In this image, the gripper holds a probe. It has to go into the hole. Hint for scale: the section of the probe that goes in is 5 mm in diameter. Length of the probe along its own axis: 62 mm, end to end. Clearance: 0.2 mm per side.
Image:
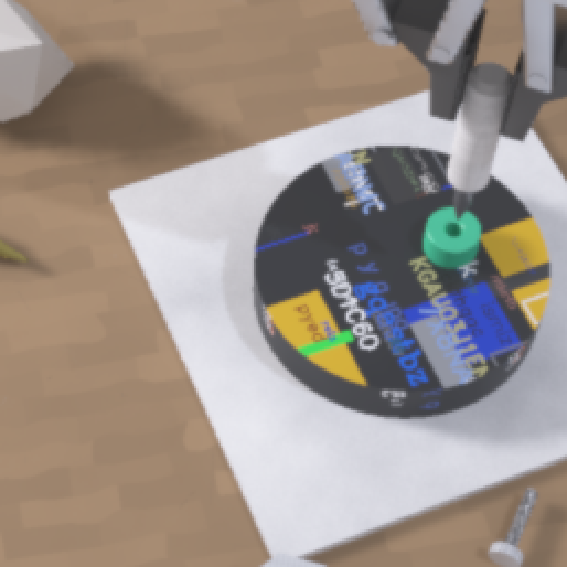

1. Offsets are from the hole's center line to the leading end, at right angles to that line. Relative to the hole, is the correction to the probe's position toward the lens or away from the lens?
Away from the lens
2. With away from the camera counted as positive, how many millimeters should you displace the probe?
13.3 mm
